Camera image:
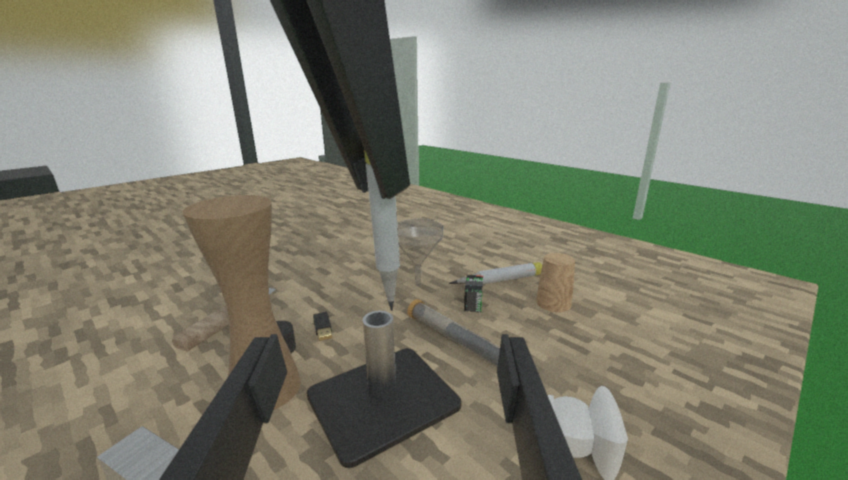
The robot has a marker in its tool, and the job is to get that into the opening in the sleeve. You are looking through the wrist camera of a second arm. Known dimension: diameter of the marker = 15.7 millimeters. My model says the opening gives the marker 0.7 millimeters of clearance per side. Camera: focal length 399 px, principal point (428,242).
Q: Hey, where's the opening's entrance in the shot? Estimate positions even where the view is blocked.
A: (377,318)
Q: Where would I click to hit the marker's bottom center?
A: (391,310)
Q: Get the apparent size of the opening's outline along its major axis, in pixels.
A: 25 px
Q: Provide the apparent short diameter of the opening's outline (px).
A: 14 px
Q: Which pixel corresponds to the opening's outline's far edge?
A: (377,312)
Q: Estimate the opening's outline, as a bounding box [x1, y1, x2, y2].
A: [365, 312, 390, 325]
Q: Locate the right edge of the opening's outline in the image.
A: (390,317)
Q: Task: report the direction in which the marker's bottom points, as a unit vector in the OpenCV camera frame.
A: [0.02, 0.88, 0.48]
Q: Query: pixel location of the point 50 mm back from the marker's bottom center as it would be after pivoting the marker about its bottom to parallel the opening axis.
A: (388,244)
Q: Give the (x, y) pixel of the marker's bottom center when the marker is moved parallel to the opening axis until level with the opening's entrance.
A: (391,314)
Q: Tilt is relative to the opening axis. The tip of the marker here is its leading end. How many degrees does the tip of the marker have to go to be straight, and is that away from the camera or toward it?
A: 6°, toward the camera
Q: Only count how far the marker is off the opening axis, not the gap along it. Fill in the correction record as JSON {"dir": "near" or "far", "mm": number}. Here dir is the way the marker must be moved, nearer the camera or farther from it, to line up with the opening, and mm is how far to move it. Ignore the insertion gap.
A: {"dir": "near", "mm": 4.0}
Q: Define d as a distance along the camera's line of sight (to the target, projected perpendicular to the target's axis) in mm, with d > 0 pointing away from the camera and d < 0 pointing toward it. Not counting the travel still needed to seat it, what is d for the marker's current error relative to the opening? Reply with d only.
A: 4.0
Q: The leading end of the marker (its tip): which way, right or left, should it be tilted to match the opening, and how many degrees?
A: Left, 2°
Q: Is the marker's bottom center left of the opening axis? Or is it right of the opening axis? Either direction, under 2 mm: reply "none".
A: right
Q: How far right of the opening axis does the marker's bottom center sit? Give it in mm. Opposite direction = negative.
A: 9.8
